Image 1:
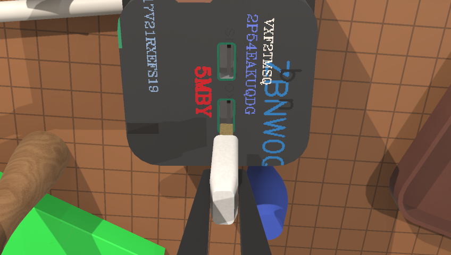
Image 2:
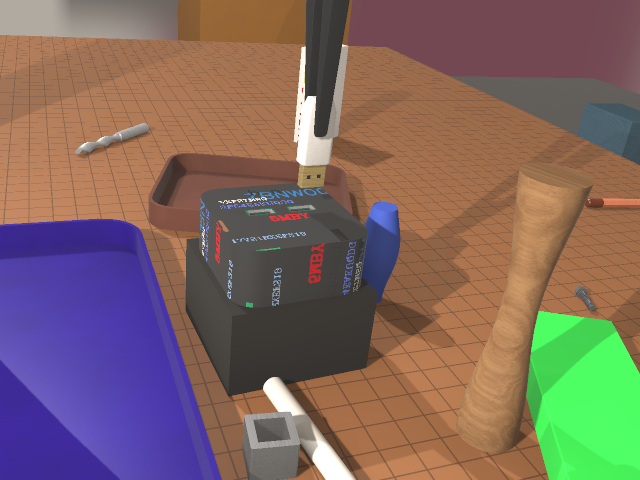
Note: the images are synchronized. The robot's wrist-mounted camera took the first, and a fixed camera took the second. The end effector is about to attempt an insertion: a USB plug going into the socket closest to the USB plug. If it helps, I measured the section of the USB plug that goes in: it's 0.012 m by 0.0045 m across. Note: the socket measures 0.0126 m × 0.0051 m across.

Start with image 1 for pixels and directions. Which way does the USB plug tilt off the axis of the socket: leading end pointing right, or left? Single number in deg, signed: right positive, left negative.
1
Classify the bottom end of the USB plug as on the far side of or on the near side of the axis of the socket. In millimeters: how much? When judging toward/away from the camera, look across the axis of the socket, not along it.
4 mm to the far side
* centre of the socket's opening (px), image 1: (226, 116)
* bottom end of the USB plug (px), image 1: (226, 138)
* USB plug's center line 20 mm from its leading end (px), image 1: (225, 166)
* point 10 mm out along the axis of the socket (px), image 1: (226, 127)
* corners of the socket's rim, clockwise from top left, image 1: (219, 100), (233, 100), (232, 131), (219, 131)
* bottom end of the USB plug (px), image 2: (310, 185)
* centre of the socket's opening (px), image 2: (301, 208)
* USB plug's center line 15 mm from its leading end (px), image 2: (313, 156)
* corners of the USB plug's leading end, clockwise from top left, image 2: (297, 185), (319, 183), (323, 186), (300, 188)
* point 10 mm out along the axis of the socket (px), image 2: (303, 189)
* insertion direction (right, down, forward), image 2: [-0.10, 0.89, 0.45]
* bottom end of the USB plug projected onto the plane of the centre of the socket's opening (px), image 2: (308, 207)
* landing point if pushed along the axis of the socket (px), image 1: (226, 125)
